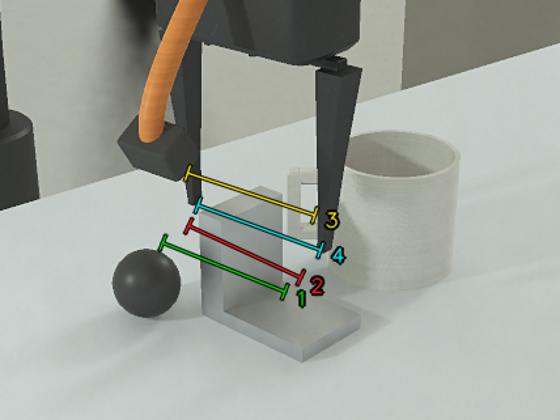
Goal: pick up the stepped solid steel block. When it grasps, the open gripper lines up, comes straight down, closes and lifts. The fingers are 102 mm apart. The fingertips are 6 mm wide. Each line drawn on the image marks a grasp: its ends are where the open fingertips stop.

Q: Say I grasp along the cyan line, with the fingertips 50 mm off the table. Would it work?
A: Yes.
